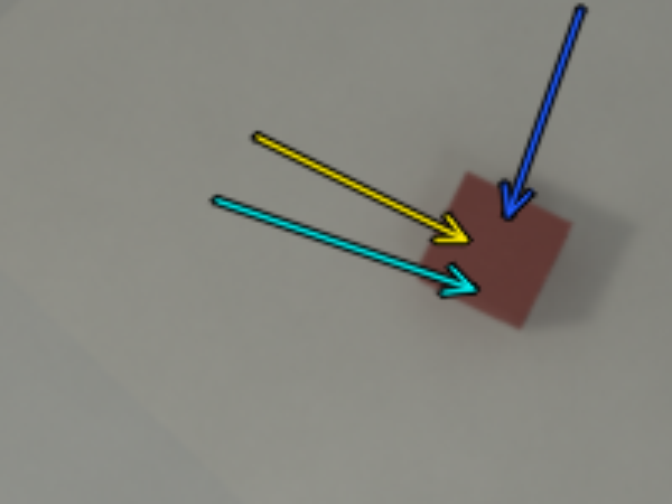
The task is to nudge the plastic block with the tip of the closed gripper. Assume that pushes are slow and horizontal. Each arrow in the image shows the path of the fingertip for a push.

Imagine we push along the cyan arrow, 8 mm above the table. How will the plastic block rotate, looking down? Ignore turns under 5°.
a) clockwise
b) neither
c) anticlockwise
c
